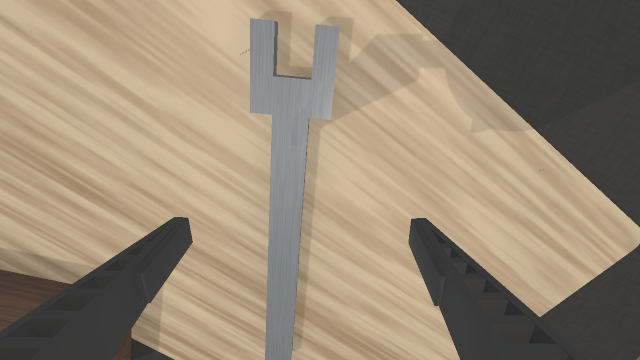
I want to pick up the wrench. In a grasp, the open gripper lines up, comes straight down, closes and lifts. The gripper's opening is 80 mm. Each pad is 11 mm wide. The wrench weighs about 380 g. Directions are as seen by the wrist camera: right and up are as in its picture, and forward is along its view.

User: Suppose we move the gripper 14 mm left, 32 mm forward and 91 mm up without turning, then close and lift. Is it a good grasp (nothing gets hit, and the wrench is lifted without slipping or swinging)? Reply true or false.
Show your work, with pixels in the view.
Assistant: Open fingertips: [188, 25] and [359, 23]
Their height above the table: 4 mm
Way in: clear.
The fingers overlap it by 7 mm from their tips.
Width at the pads: 40 mm
Once gripped, the pads press on it head-on.
Weight: about 380 g
Center of mass: [286, 213], 97 mm horizontally from the middle of where it's gripped
That's more twist than the pads can resist.
Answer: false

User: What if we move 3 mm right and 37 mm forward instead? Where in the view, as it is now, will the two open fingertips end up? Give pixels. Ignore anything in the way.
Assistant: [227, 217] and [392, 218]

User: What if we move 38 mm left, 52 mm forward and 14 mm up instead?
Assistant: [158, 187] and [309, 188]

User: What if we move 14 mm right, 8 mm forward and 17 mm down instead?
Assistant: [235, 270] and [440, 272]

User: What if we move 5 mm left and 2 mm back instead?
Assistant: [174, 230] and [395, 231]
